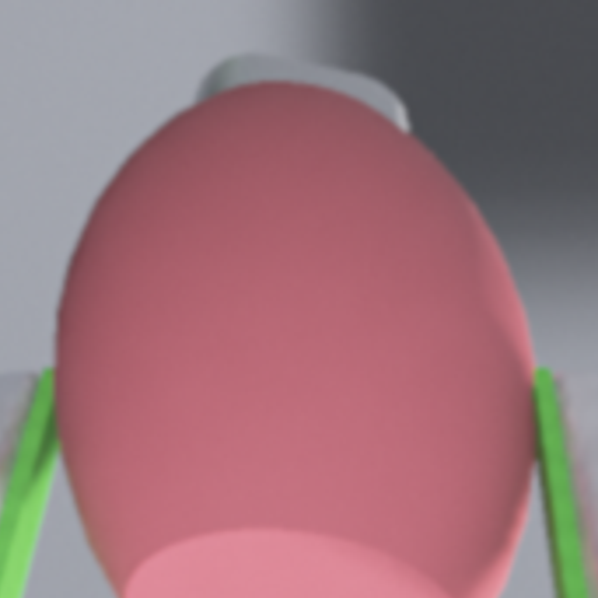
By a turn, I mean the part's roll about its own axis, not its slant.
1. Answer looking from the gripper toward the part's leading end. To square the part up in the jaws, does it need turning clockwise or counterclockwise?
Counterclockwise
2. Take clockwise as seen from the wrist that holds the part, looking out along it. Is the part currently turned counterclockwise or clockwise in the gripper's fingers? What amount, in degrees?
Clockwise, 15 degrees
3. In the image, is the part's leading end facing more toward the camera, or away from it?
Away
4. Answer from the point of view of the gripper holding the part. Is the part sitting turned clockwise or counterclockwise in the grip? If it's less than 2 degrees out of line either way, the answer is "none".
Clockwise
